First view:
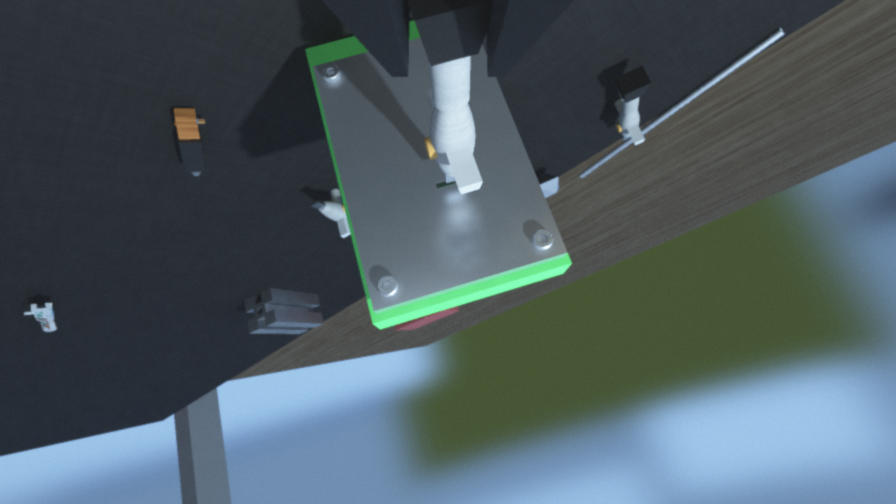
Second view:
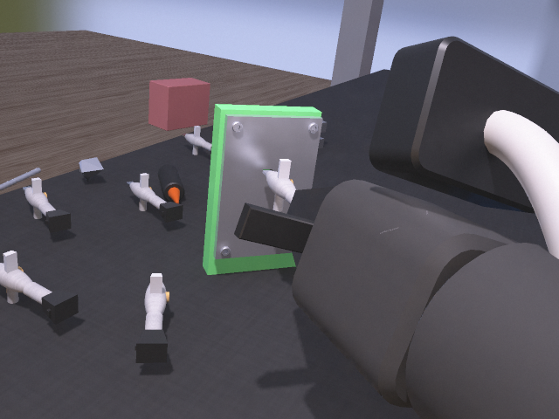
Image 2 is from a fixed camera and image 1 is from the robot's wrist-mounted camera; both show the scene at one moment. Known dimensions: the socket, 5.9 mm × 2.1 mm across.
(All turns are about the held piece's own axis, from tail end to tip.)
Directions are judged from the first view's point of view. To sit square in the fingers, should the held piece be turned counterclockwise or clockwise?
clockwise

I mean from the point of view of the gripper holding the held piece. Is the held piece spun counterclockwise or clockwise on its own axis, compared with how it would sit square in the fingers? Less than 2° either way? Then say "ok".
counterclockwise

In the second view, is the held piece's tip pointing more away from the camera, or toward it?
away

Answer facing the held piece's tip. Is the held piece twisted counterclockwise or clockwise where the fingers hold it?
clockwise
